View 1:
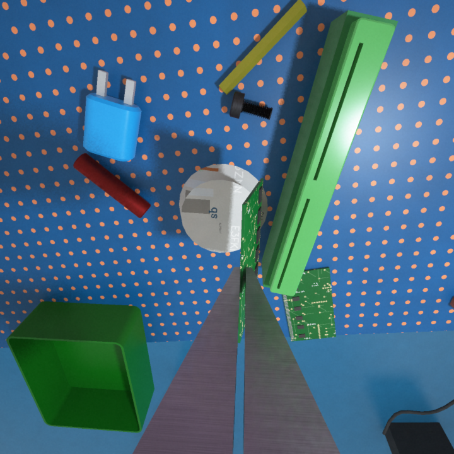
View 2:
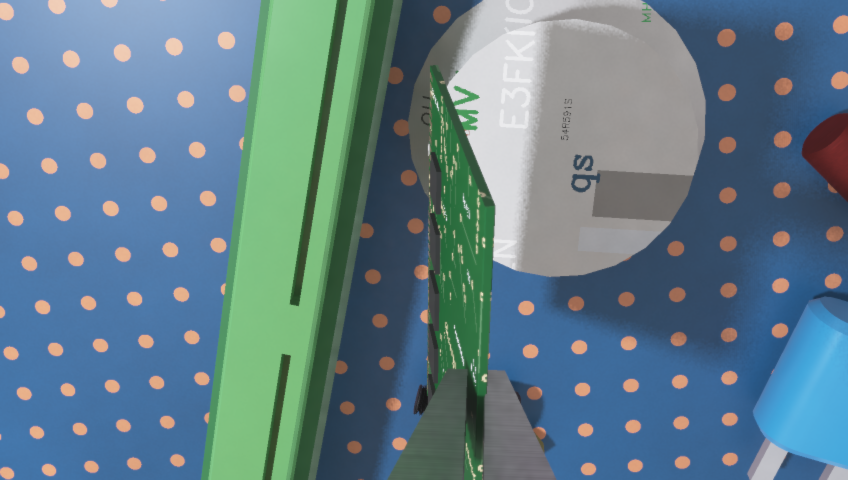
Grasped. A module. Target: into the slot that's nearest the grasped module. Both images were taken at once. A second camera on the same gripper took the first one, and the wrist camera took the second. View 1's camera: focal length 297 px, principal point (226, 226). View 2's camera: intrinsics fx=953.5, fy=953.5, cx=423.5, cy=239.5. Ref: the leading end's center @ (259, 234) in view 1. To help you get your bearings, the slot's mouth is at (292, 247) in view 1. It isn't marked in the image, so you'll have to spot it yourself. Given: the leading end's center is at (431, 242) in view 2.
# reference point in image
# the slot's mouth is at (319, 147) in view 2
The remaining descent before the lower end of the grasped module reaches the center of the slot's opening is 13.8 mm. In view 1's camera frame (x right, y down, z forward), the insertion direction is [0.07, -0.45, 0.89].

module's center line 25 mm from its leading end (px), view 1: (253, 248)
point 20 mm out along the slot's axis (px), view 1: (295, 261)
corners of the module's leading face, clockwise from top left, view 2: (429, 74), (437, 73), (433, 384), (426, 384)
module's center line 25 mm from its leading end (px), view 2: (446, 300)
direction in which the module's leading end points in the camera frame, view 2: [-0.12, -0.47, 0.87]
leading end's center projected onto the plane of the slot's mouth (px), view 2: (434, 221)
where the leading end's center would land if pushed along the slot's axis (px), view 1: (258, 226)

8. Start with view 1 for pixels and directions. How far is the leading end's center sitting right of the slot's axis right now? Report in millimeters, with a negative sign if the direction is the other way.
-23.2

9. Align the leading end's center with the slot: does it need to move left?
no

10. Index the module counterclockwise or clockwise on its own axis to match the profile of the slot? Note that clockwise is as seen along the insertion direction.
clockwise

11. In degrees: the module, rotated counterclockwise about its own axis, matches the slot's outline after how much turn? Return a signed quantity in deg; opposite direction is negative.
-11

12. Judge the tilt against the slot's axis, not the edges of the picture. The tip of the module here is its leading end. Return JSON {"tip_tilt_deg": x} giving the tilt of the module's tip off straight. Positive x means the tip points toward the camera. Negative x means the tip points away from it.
{"tip_tilt_deg": -8}

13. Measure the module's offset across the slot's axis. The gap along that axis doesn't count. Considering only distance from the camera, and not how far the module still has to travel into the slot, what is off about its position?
It is too close to the camera

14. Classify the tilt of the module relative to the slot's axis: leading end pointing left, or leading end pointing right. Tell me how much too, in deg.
8° right

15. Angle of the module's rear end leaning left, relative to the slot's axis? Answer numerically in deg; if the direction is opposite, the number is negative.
8
